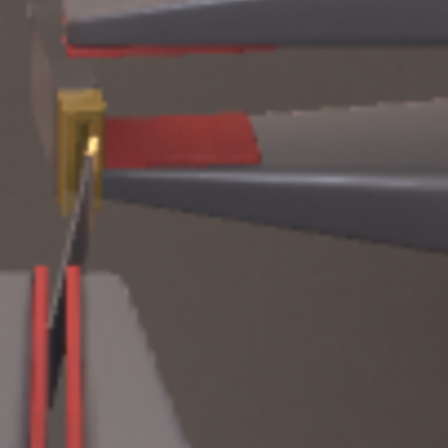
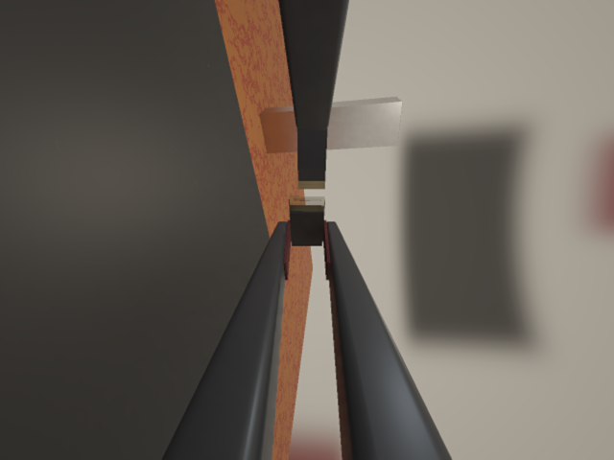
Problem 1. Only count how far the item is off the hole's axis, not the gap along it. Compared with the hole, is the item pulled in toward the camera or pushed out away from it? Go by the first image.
Pulled in
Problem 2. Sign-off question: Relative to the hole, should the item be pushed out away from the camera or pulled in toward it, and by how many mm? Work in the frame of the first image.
Out away from the camera, 2.0 mm
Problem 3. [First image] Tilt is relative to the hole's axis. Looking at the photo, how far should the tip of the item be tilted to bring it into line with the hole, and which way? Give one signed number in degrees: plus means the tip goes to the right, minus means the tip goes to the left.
-17°
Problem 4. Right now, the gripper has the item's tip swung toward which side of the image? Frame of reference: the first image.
Right
